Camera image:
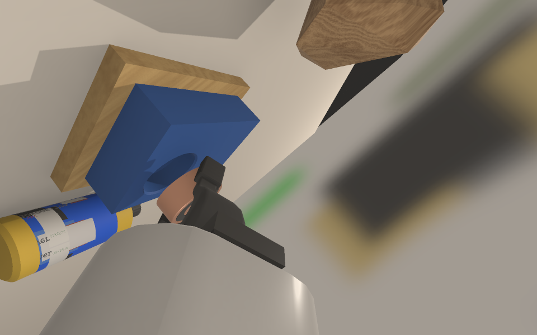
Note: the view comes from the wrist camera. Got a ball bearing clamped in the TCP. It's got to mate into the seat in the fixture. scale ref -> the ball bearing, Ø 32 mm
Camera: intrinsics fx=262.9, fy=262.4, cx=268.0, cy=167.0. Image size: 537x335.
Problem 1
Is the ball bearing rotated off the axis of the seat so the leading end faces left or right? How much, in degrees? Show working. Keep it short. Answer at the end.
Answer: Leading end at (183, 186)
10 mm back along its center line: (195, 200)
If it were straight, that would be at (195, 200)
The difference has a component of 0.0 px right
At about 1.99 px/mm, that's 0.0 / 1.99 = 0.0 mm
Its rear end leans asin(0.0 / 10) = 0° that way
Answer: 0°
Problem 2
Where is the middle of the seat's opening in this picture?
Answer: (171, 174)
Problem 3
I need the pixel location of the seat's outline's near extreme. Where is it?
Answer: (164, 165)
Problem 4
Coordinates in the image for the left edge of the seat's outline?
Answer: (146, 192)
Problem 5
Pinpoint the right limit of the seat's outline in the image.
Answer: (195, 156)
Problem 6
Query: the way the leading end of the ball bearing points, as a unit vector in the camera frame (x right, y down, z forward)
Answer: [-0.66, -0.74, 0.15]
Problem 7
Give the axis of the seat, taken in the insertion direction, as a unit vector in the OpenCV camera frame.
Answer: [-0.66, -0.74, 0.15]
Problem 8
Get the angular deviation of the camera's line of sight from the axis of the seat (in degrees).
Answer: 69
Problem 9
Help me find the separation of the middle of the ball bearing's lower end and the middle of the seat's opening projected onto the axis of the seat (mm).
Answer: 11.6
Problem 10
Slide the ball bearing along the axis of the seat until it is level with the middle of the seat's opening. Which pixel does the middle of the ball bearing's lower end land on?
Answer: (170, 170)
